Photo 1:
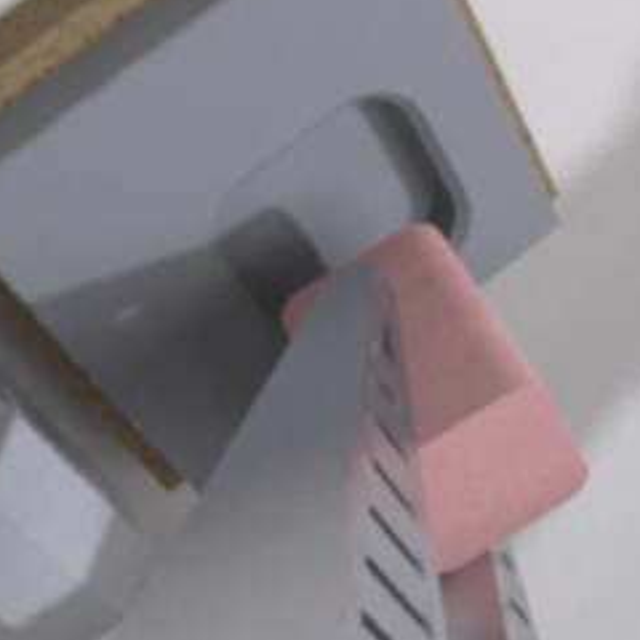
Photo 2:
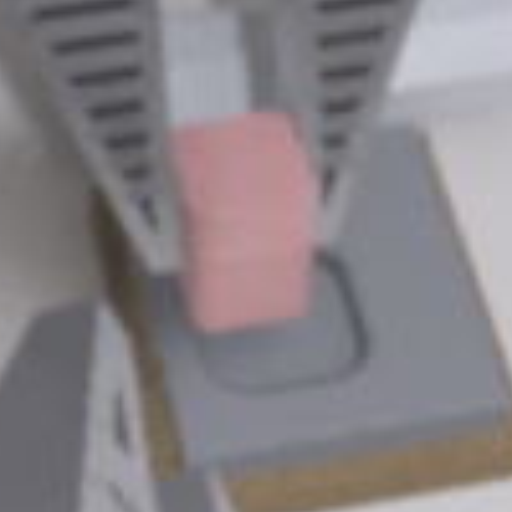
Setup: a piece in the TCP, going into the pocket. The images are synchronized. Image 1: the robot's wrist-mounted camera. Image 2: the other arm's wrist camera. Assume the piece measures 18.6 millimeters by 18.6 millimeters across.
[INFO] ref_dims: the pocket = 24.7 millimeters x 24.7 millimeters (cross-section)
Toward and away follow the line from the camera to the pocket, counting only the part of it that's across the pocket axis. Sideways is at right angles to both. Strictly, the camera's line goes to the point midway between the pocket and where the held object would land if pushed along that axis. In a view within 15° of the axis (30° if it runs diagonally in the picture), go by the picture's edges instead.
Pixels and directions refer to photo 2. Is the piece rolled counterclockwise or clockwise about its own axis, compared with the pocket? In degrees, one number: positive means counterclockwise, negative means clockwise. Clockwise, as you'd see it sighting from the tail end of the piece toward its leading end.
0

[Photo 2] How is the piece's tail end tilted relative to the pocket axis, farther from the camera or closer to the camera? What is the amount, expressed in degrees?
Farther, 8 degrees

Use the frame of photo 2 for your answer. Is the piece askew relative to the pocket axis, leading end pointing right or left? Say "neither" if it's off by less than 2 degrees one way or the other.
Right

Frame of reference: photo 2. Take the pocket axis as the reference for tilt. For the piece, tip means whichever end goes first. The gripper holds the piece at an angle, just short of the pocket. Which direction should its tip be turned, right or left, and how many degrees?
Left, 3 degrees

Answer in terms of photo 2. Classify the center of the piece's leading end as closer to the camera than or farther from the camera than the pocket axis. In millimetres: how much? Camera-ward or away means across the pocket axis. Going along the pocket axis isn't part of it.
Farther, 0.4 mm
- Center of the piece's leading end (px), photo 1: [385, 315]
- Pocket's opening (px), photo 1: [346, 230]
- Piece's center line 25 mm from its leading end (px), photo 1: [479, 478]
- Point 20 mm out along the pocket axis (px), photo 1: [438, 328]
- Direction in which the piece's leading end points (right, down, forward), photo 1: [-0.35, -0.53, 0.77]
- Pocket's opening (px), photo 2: [277, 312]
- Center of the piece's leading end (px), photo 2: [239, 278]
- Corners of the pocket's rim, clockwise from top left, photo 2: [183, 260], [334, 234], [375, 366], [218, 394]
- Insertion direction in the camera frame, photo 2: [0.00, 0.58, 0.81]
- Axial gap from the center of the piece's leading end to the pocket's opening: 8.0 mm
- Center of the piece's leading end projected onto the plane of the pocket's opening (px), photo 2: [237, 306]
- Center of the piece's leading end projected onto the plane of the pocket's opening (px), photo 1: [351, 278]

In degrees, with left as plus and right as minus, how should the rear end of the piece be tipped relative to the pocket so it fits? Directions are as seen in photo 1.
-9°

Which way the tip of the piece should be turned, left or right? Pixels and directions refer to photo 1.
It should be turned to the left.
